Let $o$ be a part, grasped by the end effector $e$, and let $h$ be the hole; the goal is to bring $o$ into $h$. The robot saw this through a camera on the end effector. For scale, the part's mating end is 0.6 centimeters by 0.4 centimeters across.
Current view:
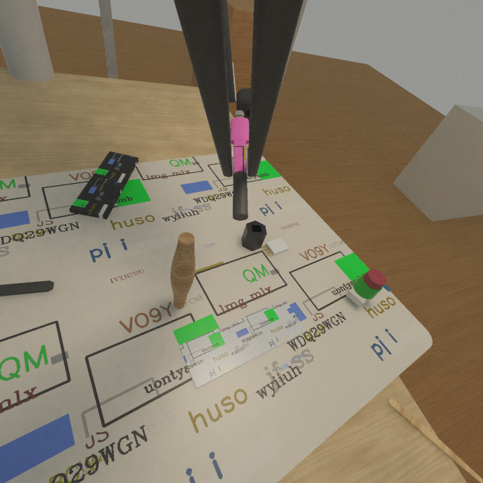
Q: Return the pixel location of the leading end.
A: (239, 112)
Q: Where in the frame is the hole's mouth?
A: (250, 112)
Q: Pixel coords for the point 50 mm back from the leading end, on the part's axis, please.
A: (239, 160)
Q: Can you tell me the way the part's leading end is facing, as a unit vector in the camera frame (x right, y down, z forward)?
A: [-0.01, -0.86, 0.51]
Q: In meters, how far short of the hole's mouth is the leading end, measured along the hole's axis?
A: 0.0024 m
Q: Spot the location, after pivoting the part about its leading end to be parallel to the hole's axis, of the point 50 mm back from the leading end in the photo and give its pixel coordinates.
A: (239, 160)
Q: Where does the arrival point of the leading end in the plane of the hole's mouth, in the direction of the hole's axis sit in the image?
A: (239, 110)
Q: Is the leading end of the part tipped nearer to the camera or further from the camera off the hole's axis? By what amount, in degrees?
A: 0°
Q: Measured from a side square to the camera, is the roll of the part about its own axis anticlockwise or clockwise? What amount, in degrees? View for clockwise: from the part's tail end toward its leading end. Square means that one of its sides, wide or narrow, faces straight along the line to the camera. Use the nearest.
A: Hard to tell from this view: probably between 23° clockwise and 8° anticlockwise. A closer look or another angle would help.
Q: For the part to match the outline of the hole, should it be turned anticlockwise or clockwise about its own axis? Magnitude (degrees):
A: Hard to tell from this view: somewhere between 4° clockwise and 27° anticlockwise. I'd look again from closer, or from another side.
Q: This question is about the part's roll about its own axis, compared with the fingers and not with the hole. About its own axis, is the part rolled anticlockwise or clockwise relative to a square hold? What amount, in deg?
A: Unclear from this view: somewhere between 7° clockwise and 24° anticlockwise. A closer look or another angle would help.
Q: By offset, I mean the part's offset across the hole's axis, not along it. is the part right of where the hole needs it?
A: no
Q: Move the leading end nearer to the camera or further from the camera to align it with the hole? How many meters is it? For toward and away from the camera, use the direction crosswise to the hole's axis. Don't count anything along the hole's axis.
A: Further, 0.0019 m
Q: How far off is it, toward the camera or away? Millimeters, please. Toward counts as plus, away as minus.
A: +1.9 mm
